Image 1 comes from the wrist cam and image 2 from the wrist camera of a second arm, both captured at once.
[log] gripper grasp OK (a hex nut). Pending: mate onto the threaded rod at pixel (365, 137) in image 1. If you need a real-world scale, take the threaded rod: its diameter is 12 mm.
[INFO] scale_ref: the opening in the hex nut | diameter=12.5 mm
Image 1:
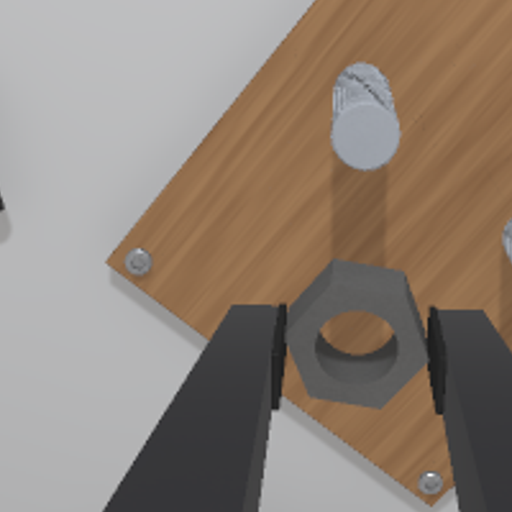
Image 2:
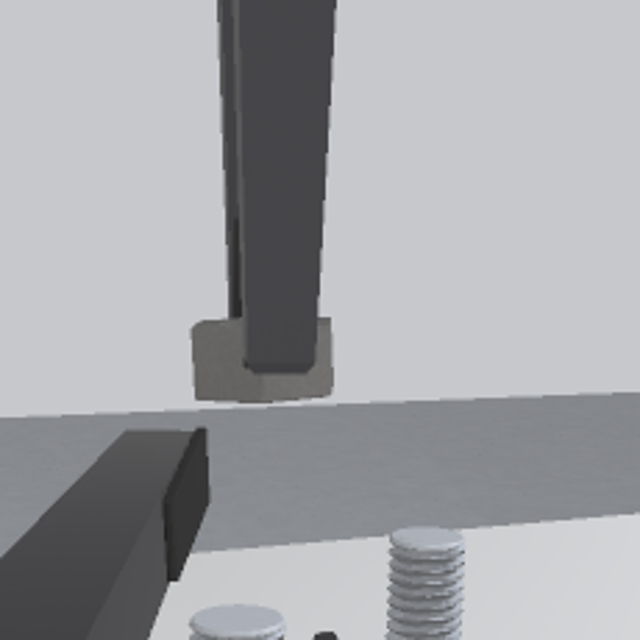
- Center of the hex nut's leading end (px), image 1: (357, 319)
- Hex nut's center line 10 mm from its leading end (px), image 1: (356, 348)
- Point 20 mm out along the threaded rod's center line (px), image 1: (368, 164)
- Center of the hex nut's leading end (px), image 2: (266, 393)
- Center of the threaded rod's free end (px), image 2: (427, 535)
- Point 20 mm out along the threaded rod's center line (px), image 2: (432, 405)
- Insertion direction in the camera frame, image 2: [-0.05, 0.98, 0.21]
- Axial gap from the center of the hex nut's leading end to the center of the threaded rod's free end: 21 mm
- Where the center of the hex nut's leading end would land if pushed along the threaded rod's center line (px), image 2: (264, 536)
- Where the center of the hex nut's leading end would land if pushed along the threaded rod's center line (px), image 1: (356, 274)
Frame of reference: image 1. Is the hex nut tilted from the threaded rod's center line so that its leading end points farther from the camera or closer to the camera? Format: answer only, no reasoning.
Closer
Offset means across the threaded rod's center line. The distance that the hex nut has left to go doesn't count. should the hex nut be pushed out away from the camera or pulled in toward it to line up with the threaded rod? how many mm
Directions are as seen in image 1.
pulled in toward the camera, 24 mm
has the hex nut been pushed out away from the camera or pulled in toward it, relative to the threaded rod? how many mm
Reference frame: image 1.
pushed out away from the camera, 24 mm
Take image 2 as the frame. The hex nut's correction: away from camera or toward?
Away from the camera.
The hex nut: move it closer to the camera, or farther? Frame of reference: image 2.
Farther
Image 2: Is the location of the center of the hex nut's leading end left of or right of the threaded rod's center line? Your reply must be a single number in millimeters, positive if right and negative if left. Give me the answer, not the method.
-24
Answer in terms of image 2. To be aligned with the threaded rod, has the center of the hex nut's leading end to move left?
No
